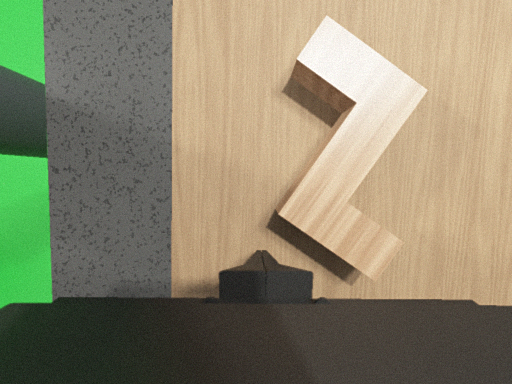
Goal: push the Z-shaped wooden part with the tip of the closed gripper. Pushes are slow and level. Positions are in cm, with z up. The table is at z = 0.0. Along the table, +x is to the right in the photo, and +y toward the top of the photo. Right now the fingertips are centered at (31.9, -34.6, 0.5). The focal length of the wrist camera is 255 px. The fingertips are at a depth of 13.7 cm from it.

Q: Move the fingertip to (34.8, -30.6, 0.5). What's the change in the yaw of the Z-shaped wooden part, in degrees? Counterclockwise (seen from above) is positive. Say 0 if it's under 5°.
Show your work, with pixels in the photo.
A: The push goes from (261, 256) to (317, 182).
In the photo, it goes mostly up.
The center of mass is at (344, 154). Projected to the push's height, it's at (340, 155).
The push's line passes through the center of mass.
Pushing up, through the center of mass, slides it with almost no turn.
Answer: 0
